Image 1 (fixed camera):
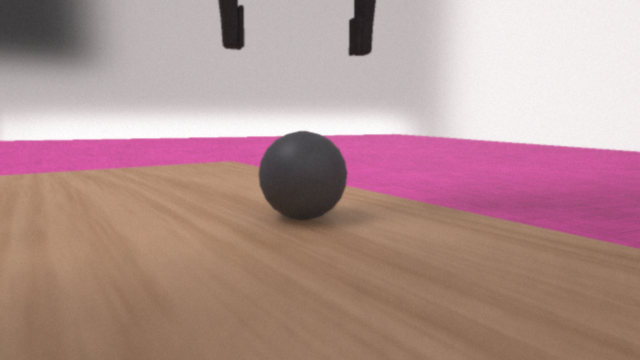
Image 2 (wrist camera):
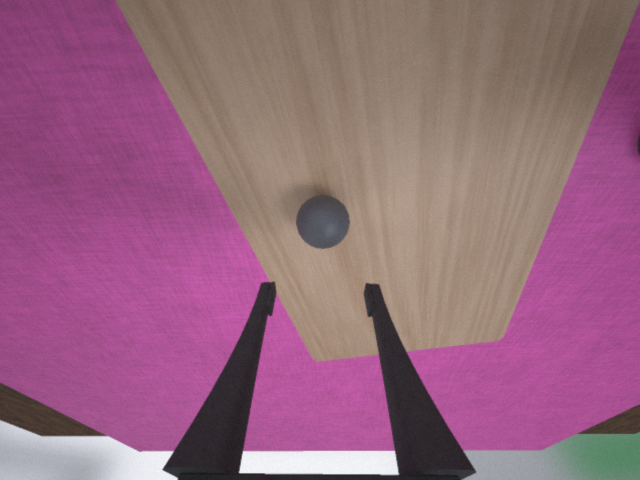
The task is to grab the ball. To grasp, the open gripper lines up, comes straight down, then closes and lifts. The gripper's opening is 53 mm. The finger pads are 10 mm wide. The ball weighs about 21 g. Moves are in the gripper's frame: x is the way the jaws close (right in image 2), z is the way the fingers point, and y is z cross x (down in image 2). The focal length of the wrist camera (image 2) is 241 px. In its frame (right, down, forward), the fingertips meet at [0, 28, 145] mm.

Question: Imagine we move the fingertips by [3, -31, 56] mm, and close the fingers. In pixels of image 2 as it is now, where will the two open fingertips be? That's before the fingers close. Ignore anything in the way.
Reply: [288, 196] and [363, 197]

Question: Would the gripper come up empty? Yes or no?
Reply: Yes

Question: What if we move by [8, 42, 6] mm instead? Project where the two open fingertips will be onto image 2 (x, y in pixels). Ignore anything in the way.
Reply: [294, 318] and [367, 319]

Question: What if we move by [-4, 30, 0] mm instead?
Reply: [273, 316] and [352, 317]
